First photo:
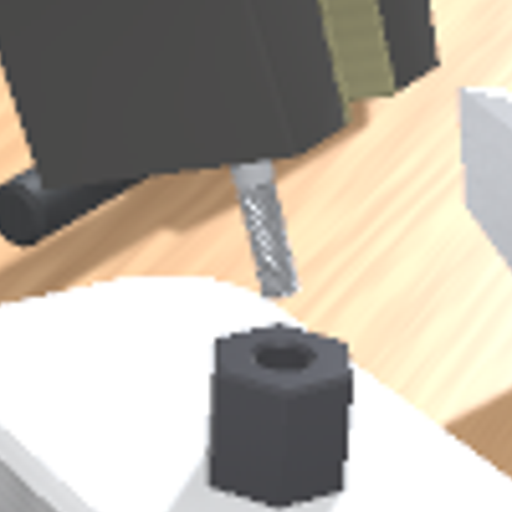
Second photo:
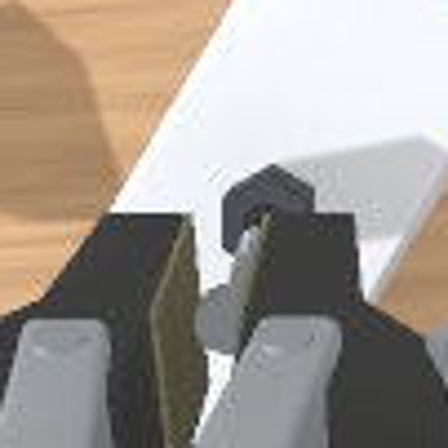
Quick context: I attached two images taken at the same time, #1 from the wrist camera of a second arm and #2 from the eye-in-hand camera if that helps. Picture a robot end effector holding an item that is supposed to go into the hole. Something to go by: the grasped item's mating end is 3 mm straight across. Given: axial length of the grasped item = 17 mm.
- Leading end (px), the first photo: (281, 294)
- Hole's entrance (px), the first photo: (283, 355)
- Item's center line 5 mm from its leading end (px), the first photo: (265, 228)
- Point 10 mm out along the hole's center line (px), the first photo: (292, 229)
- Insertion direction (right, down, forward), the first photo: [-0.04, 0.88, 0.48]
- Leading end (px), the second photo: (254, 239)
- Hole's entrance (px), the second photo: (265, 225)
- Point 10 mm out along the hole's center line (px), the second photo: (257, 240)
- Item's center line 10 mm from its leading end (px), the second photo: (240, 289)
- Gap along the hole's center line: 4.3 mm
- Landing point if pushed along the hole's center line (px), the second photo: (258, 233)
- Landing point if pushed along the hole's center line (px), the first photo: (277, 347)

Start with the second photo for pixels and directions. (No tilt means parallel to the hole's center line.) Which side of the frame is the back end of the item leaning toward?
Left

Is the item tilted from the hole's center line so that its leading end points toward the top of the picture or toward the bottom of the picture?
Up

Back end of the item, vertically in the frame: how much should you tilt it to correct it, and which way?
20°, up

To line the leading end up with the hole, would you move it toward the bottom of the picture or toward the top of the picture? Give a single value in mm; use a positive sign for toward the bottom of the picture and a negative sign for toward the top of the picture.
-0.9
